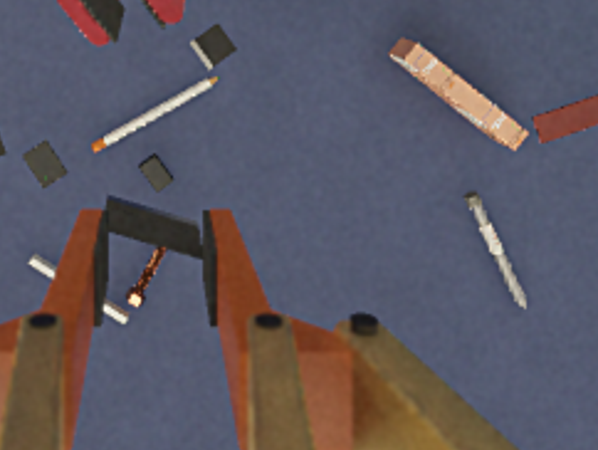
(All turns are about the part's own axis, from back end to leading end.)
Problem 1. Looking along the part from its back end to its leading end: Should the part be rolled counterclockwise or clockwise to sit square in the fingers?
Counterclockwise

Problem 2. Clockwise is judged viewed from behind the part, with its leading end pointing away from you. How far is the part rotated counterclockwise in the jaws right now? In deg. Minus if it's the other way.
-17
